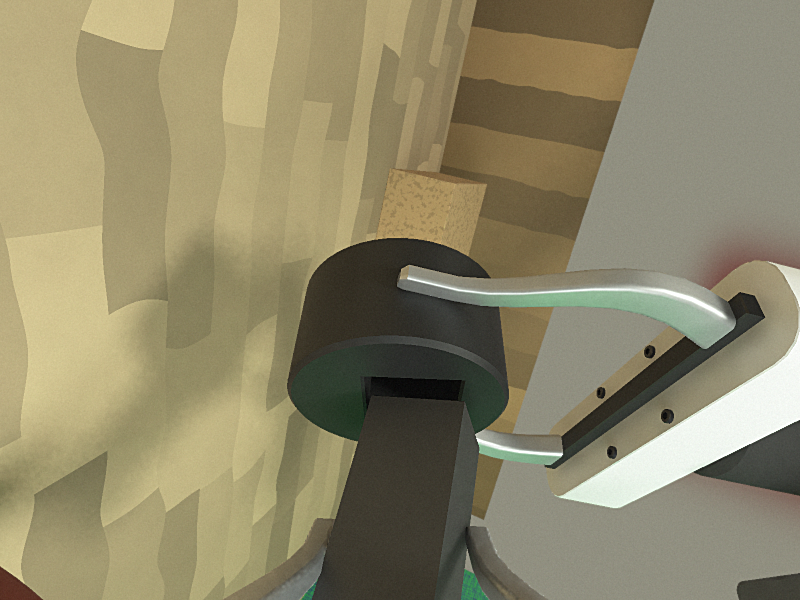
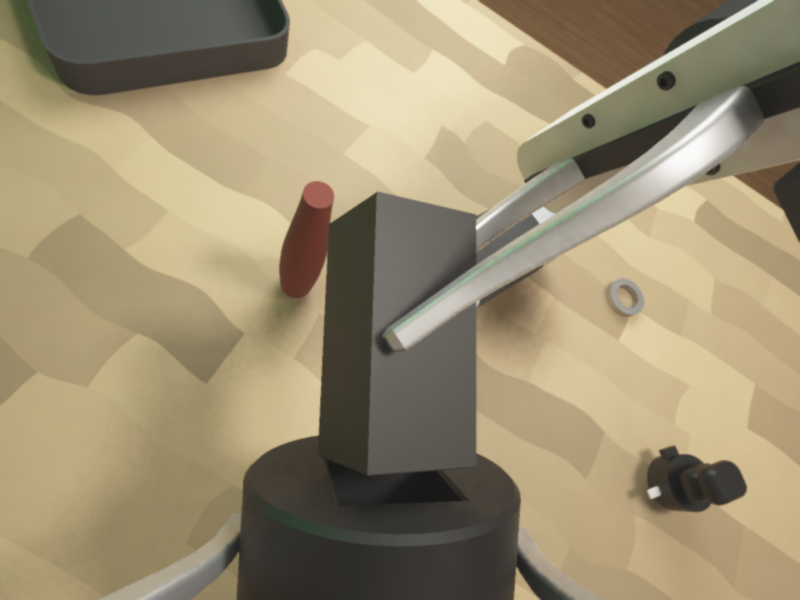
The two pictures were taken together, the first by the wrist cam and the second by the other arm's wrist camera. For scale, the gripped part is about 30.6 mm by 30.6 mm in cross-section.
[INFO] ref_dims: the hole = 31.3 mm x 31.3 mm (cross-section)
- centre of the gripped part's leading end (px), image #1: (427, 421)
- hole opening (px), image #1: (411, 403)
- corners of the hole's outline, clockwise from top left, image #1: (363, 377), (462, 381), (452, 425), (367, 421)
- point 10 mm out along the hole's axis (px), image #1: (410, 430)
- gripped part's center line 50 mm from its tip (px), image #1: (393, 588)
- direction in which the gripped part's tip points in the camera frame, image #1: [0.23, -0.74, 0.63]
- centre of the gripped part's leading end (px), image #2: (393, 461)
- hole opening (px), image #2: (389, 476)
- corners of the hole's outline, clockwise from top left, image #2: (326, 457), (427, 456), (464, 499), (339, 503)
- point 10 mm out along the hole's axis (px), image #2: (391, 440)
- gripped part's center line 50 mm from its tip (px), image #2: (398, 274)
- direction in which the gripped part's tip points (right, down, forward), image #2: [-0.03, 0.99, -0.16]
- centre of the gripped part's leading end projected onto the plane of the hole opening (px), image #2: (391, 484)
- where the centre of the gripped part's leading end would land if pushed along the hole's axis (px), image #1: (427, 404)
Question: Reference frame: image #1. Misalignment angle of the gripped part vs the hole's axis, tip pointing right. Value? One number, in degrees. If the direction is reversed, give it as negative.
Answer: 10
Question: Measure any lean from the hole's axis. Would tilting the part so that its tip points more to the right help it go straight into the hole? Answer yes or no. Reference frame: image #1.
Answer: no
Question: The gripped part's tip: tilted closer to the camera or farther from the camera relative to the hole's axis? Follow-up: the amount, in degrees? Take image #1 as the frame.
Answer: farther, 1°
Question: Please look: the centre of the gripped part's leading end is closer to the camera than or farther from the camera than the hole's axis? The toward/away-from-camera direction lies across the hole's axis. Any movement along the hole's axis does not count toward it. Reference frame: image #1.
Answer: farther
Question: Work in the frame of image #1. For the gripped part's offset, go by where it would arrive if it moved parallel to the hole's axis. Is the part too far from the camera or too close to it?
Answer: Too far from the camera, by 0.8 mm.
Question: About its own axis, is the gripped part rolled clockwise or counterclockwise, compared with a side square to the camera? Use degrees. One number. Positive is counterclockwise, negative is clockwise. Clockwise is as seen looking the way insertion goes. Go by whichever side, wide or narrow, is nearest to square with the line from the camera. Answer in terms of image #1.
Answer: 18
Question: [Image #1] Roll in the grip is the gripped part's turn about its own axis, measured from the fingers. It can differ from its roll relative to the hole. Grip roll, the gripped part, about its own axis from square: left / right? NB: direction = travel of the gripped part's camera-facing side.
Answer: left
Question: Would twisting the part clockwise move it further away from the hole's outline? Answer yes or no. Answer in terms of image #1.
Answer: No
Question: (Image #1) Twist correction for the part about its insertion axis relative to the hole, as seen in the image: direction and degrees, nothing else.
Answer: clockwise 16°
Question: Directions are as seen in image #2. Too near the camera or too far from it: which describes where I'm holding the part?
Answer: Too near the camera.
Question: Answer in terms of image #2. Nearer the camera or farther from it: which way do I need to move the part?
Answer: Farther from it.
